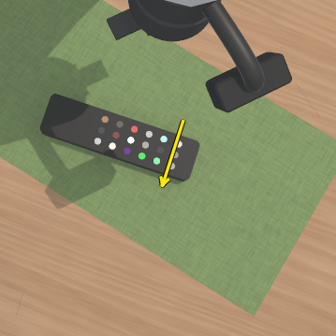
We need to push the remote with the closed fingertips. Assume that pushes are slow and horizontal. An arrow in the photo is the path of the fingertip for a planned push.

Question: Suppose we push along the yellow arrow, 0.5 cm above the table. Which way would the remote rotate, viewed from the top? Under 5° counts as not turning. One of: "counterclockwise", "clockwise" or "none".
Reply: clockwise
